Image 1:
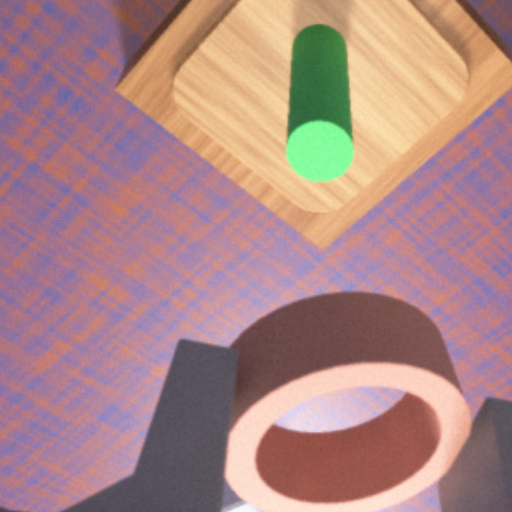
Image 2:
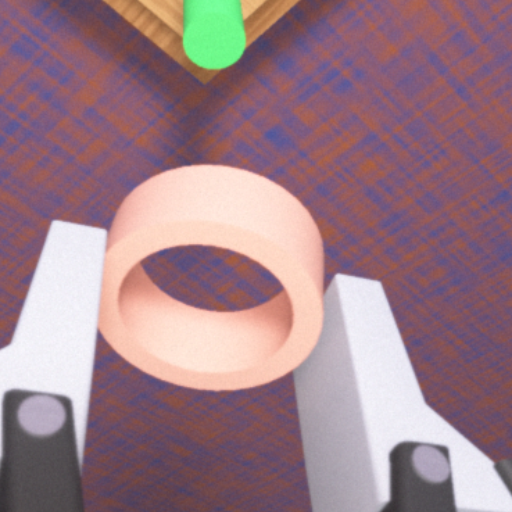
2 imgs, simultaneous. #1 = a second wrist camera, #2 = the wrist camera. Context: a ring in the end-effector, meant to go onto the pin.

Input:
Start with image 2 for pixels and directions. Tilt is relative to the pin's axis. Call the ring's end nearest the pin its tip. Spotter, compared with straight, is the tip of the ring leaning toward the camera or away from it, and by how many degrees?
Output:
Away from the camera, 4.6°
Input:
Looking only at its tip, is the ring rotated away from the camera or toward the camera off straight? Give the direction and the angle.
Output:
Away from the camera, 4.6°
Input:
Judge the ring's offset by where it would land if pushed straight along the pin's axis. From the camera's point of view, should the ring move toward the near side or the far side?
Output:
Toward the near side.
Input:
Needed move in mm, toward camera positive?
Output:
0.7 mm
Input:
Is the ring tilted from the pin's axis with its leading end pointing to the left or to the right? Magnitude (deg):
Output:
right, 8.7 deg
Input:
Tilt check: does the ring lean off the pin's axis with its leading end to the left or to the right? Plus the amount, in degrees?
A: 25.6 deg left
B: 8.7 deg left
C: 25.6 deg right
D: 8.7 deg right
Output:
D
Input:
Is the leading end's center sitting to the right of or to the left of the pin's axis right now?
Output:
left
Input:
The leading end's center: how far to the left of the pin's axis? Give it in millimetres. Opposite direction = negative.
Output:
+1.8
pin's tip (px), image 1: (319, 152)
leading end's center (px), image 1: (333, 376)
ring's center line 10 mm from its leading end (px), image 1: (345, 431)
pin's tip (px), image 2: (214, 41)
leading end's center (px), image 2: (216, 253)
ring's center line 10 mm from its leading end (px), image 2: (208, 297)
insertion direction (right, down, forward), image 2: [-0.07, -0.67, 0.74]
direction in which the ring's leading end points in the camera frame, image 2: [0.09, -0.61, 0.79]
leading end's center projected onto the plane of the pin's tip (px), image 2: (206, 44)
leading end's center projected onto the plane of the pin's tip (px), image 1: (328, 149)
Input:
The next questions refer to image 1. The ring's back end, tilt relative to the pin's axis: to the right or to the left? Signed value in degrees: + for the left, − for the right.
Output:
-9.0
